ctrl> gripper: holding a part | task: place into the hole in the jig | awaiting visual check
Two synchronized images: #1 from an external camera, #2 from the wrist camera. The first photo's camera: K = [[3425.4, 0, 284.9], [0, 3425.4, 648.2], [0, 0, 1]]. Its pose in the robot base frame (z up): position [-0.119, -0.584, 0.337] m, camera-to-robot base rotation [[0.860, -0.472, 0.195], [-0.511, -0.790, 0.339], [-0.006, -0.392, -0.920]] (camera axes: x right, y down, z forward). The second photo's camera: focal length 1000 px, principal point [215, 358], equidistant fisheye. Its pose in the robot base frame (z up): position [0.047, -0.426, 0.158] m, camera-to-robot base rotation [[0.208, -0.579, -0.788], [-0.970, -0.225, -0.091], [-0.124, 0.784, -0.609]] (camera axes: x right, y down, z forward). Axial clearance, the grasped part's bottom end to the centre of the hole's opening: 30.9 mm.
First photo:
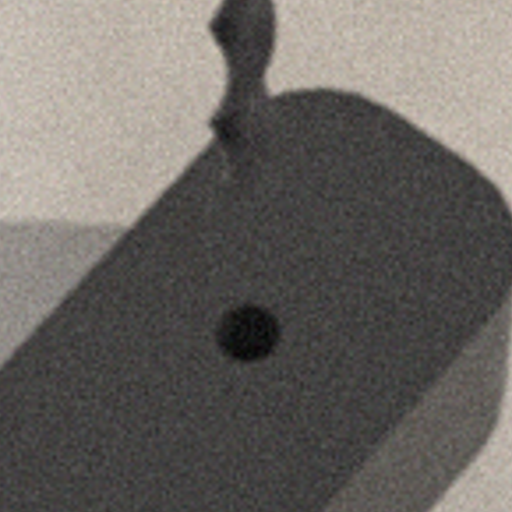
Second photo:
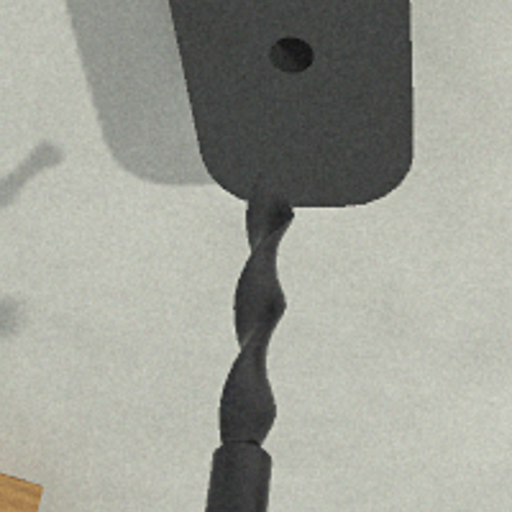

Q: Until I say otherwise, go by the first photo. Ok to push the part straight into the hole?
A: Yes. It's lined up and straight, so push it straight in.

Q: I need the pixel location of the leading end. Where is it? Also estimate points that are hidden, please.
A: [240, 172]

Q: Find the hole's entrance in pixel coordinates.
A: [247, 333]

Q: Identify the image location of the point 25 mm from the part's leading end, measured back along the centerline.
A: [241, 20]

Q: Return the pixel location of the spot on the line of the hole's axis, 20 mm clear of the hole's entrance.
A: [244, 233]

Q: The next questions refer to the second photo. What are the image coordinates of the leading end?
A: [272, 190]

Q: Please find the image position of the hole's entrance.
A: [291, 55]

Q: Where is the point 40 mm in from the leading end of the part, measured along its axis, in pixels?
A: [243, 446]

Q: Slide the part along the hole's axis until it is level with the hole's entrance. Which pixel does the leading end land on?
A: [289, 55]

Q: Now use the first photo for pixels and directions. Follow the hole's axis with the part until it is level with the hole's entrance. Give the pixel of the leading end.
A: [245, 331]
